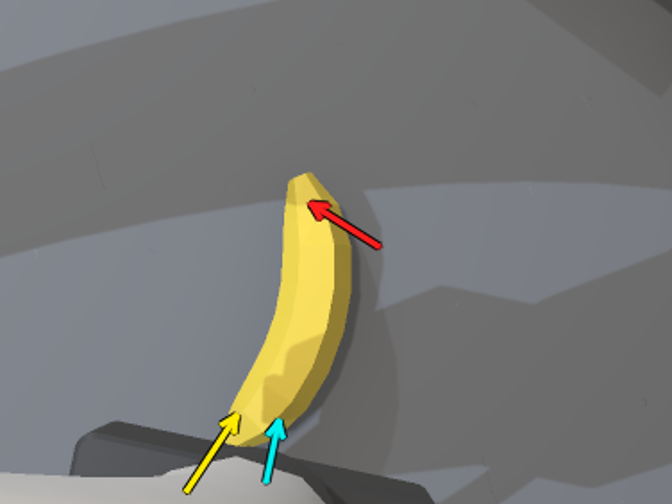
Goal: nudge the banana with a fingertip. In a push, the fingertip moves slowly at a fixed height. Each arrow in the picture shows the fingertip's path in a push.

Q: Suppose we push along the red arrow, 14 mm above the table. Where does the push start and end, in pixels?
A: From (378, 246) to (311, 204)

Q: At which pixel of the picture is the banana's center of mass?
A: (299, 319)

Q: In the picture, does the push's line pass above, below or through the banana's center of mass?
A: Above it

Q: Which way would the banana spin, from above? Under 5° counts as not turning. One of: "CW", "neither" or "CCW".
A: CCW
